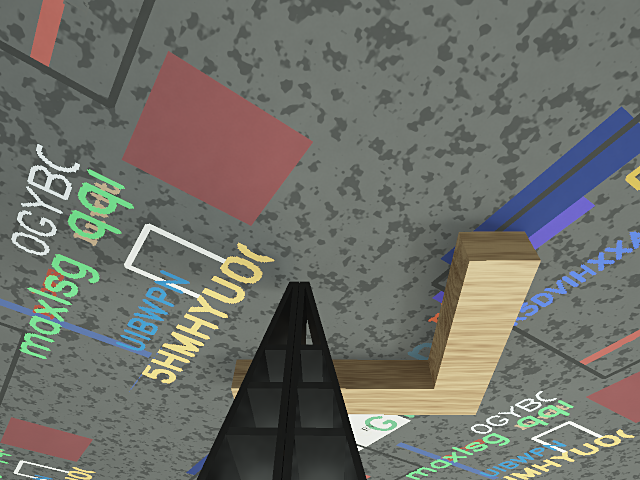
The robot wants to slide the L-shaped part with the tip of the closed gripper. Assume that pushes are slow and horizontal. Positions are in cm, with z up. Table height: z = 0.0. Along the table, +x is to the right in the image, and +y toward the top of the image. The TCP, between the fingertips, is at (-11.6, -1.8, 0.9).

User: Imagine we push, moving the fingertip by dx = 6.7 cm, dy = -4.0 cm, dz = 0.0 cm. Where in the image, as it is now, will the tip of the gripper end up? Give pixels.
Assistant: (471, 368)

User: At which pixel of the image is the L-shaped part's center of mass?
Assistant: (398, 362)

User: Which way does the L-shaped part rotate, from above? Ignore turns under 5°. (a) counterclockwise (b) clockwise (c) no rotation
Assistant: b
